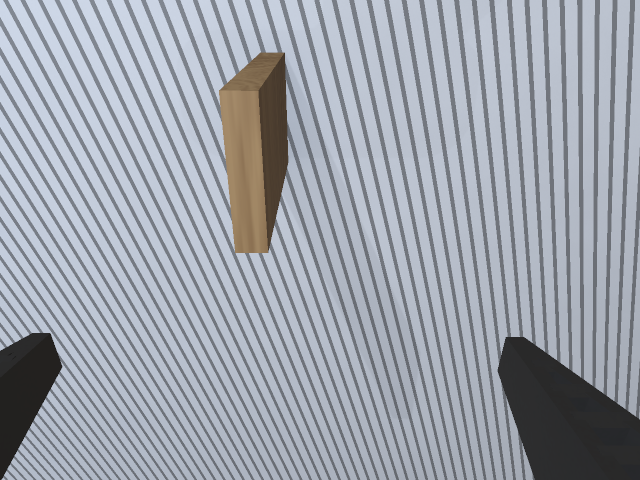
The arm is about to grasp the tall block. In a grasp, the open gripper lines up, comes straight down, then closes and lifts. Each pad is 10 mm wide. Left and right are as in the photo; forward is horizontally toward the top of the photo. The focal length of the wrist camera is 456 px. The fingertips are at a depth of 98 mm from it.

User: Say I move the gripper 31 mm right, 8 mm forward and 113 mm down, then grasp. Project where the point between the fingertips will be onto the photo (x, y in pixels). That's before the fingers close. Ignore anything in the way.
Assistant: (375, 154)

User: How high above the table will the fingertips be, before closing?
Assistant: 74 mm

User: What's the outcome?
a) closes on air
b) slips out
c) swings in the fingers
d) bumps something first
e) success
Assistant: d
